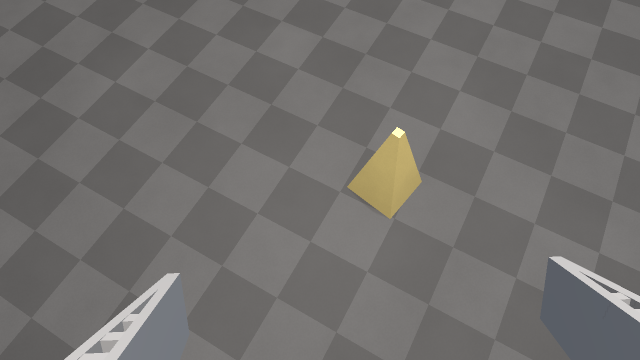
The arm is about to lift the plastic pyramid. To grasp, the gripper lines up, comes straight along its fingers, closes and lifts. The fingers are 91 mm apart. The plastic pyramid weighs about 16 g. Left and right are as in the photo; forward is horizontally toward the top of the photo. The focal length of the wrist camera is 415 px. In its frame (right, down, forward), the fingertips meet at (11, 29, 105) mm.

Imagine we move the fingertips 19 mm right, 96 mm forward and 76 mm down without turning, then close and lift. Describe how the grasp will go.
It's held firmly, and lifts cleanly.

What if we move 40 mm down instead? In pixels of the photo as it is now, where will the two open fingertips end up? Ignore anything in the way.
(220, 328) and (489, 316)

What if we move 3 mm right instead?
(198, 304) and (557, 288)

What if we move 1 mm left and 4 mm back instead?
(176, 322) and (542, 306)

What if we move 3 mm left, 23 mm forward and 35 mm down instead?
(215, 257) and (473, 245)

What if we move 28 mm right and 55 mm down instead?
(306, 333) and (552, 322)
